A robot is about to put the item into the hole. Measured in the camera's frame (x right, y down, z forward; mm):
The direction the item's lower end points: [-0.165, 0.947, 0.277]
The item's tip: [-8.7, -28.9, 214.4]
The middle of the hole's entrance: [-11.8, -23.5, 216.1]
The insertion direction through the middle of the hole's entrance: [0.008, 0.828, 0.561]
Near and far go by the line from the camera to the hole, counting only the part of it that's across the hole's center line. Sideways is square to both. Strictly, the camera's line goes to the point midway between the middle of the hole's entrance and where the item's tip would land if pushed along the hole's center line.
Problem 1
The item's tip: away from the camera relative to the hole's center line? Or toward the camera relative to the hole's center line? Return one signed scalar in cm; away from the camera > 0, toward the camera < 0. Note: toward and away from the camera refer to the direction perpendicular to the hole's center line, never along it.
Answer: 0.15

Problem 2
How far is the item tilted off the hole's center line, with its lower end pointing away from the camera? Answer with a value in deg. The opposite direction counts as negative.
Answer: -17

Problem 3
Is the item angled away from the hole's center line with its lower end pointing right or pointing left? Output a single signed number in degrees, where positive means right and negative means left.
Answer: -11

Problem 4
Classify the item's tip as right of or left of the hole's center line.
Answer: right
